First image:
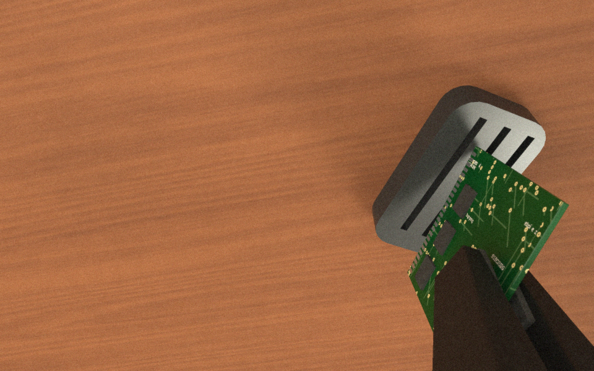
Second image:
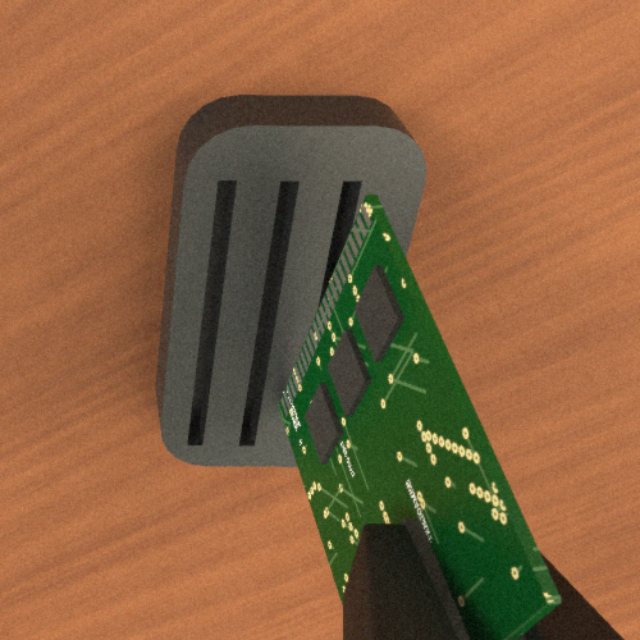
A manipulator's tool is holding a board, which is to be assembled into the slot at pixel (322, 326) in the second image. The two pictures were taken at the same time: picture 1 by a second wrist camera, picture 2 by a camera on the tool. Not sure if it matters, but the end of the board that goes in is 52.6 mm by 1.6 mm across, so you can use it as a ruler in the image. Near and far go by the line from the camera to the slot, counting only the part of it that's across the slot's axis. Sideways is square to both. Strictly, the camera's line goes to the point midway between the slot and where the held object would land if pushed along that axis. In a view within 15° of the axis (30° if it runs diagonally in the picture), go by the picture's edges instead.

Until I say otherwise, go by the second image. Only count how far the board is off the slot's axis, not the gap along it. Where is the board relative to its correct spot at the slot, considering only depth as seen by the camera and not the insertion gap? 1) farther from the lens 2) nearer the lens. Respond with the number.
2

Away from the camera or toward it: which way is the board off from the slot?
toward

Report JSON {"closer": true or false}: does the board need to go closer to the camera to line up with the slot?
{"closer": false}

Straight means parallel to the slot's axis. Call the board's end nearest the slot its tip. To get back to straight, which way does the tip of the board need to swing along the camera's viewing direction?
Away from the camera
